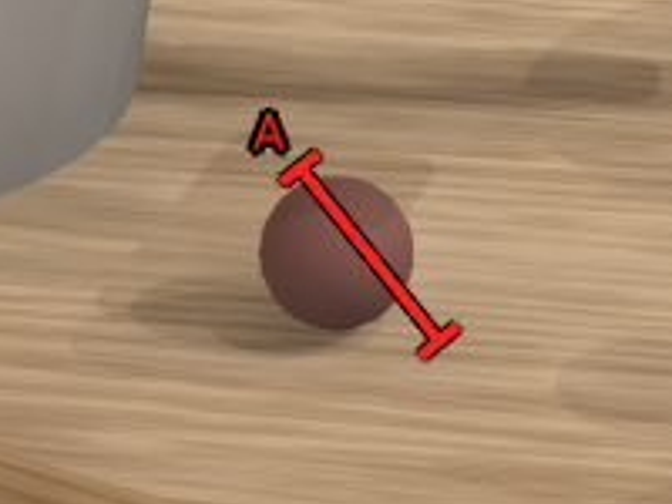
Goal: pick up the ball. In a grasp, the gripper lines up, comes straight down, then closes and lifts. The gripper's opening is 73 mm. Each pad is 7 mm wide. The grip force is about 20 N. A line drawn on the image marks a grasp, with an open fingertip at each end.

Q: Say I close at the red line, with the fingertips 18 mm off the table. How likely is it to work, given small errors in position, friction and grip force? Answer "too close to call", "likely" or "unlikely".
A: likely
